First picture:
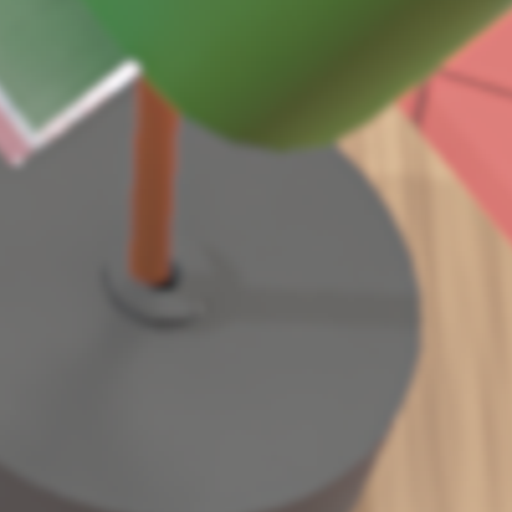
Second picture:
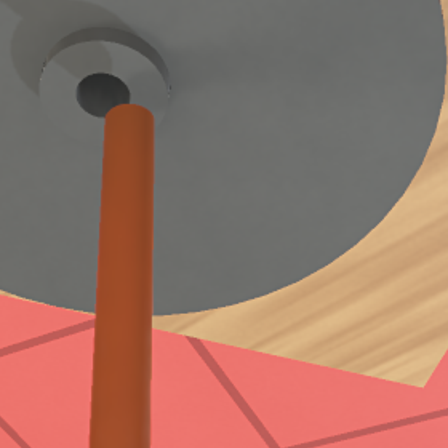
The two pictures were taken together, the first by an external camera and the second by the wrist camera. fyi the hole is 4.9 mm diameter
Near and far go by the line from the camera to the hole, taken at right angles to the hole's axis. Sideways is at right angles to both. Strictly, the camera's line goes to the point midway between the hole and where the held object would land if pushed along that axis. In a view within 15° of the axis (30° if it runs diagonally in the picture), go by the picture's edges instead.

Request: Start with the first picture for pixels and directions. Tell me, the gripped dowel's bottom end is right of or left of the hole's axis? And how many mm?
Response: left, 1.3 mm

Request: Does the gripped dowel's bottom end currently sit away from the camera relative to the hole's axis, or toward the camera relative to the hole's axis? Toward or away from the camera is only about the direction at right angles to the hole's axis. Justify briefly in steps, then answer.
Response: The first picture: leading end at [148, 268], hole at [160, 273]
The second picture: leading end at [129, 121], hole at [103, 95]
Let g be the gap along the axis, d the offset away from the first picture's camera, and s the offset to the right in the first picture
s ≈ -1.3 mm
In the first picture it looks 0.0 mm out along the axis: 0.59 g + 0.81 d = 0.0
In the second picture it looks 2.7 mm across the axis (right is positive): -0.8 d - 0.6 s = 2.7
Solving: g = 3.3 mm, d = -2.4 mm
Final answer: toward
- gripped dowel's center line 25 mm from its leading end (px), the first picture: [156, 116]
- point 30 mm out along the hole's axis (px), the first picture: [221, 105]
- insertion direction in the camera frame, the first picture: [-0.11, 0.62, 0.77]
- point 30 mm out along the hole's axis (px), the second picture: [50, 353]
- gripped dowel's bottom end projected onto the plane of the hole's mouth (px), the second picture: [133, 99]
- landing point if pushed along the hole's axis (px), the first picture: [142, 285]

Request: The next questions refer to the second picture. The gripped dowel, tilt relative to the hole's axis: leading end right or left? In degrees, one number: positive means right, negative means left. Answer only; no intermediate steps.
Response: -6
